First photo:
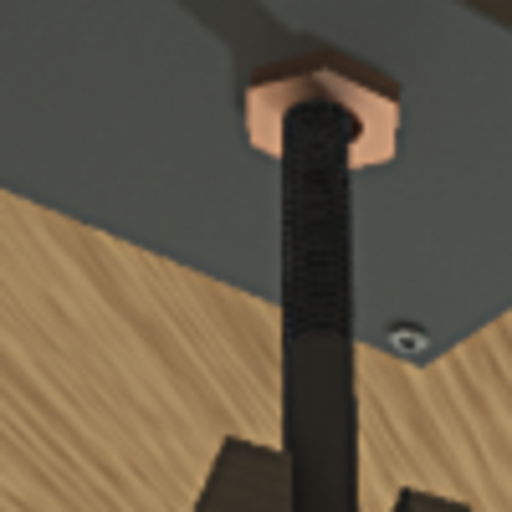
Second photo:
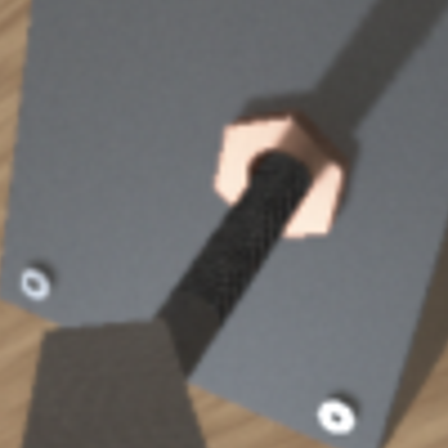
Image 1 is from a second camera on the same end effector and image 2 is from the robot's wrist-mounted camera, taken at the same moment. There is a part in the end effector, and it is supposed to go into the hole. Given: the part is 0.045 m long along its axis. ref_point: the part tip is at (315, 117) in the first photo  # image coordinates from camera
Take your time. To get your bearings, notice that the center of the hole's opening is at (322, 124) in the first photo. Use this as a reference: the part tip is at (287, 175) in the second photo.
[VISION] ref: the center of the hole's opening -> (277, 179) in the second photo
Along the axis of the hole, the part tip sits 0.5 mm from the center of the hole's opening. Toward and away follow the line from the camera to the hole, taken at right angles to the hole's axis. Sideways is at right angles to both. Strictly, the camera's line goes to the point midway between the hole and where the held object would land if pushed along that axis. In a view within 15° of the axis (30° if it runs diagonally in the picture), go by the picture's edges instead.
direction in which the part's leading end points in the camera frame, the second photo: [0.52, -0.58, 0.63]
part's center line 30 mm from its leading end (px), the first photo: (319, 432)

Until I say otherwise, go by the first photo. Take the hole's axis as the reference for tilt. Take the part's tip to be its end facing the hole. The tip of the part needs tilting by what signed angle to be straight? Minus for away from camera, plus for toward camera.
-2°

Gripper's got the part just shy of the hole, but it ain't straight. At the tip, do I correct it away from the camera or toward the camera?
Away
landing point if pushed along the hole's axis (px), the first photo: (316, 112)
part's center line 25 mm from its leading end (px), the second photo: (183, 329)
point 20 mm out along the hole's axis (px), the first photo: (293, 318)
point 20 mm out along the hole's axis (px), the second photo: (193, 276)
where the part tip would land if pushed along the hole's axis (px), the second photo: (289, 173)

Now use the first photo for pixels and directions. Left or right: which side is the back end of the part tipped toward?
Right

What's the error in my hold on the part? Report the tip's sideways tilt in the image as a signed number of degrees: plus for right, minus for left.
-7°

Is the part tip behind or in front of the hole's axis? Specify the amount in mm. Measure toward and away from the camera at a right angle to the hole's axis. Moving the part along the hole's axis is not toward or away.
in front, 1.5 mm

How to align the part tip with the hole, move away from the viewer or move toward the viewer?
away
